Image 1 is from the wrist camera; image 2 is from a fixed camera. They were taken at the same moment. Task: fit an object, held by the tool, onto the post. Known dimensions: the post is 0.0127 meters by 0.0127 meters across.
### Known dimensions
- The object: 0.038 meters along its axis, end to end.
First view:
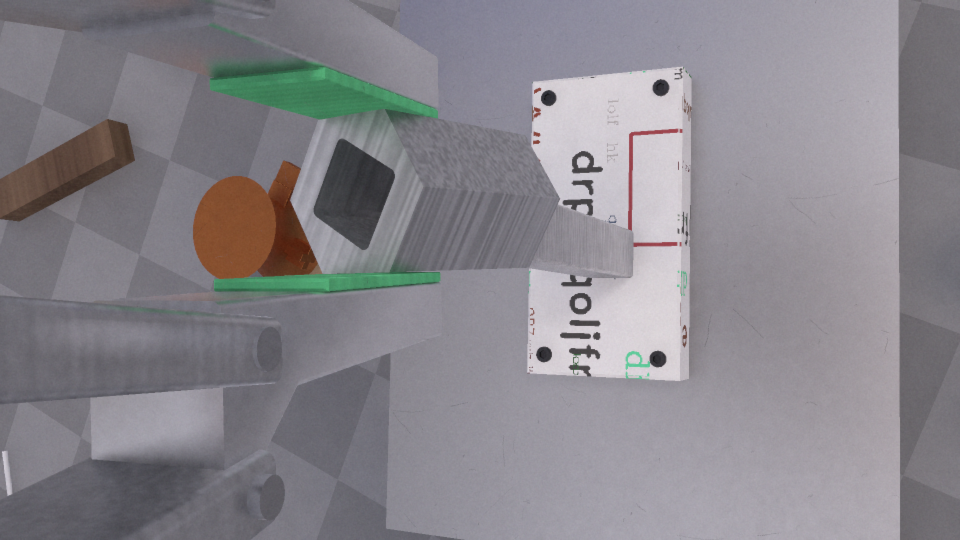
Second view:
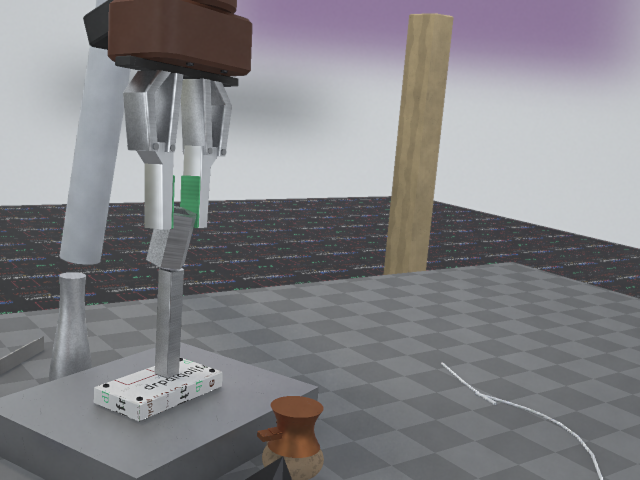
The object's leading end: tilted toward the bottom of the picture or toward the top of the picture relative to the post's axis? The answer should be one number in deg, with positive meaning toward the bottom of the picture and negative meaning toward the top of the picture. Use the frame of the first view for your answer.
-7

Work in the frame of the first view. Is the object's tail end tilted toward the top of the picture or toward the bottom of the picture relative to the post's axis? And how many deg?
Down, 7 degrees

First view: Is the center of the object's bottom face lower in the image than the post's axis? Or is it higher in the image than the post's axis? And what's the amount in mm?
Higher, 4 mm

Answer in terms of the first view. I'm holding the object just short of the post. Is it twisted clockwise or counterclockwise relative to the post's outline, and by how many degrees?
Clockwise, 29 degrees.

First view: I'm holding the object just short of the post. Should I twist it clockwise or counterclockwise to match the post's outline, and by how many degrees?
Counterclockwise, 29 degrees.

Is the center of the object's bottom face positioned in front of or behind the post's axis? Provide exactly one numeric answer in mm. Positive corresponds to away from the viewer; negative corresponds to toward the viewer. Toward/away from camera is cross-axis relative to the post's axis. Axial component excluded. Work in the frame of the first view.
-2

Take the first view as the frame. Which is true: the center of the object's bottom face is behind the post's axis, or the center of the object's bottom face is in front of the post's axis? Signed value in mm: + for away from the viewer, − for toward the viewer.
-2

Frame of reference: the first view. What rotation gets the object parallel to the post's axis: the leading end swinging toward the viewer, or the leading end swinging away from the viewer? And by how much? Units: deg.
Away, 9 degrees

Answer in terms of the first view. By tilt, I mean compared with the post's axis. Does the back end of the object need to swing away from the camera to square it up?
No
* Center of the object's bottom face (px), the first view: (496, 204)
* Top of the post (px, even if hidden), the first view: (490, 224)
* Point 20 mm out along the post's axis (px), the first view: (441, 212)
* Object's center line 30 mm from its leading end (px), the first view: (387, 196)
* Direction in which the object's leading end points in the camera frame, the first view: [0.59, -0.02, 0.81]
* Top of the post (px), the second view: (171, 268)
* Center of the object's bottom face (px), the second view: (165, 262)
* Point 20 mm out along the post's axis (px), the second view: (172, 239)
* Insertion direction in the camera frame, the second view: [-0.08, 0.98, 0.19]
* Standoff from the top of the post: 4 mm
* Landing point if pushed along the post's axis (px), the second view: (165, 267)
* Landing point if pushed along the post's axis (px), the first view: (505, 206)

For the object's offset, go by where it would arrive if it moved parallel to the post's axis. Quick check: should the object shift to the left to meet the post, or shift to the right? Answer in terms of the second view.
It should shift to the right.

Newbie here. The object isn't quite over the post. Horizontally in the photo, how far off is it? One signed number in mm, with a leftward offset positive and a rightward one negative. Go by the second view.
+4 mm
